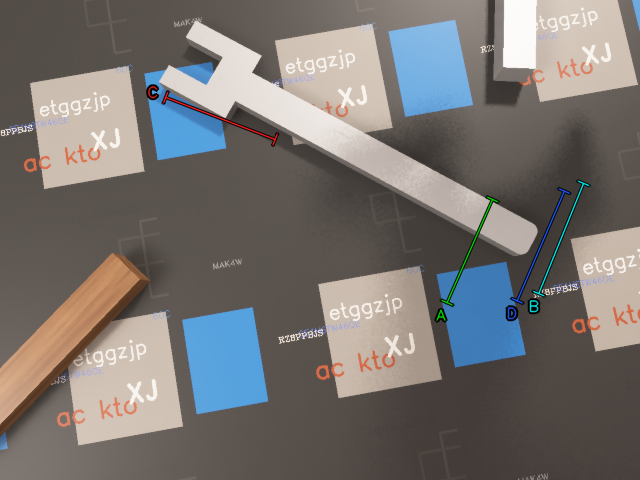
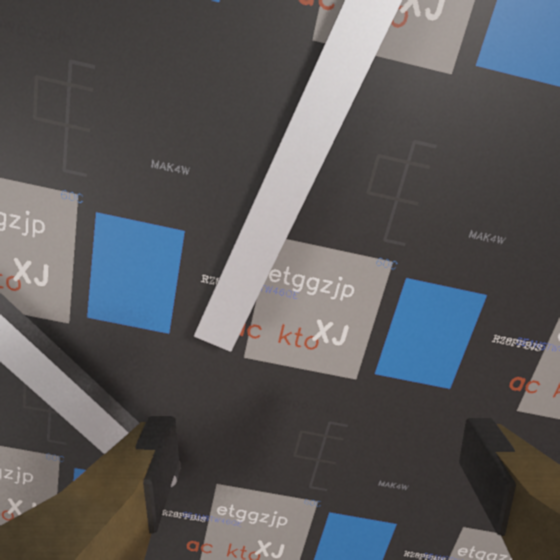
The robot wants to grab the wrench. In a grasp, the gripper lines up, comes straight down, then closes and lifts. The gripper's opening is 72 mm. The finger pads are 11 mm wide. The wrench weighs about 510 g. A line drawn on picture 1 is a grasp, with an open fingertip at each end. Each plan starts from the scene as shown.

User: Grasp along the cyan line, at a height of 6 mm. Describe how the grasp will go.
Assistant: The fingers miss it, and close on air.

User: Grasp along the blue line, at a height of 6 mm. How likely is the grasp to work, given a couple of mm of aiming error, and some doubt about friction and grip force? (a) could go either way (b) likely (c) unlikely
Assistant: c

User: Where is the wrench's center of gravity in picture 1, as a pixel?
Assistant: [335, 138]
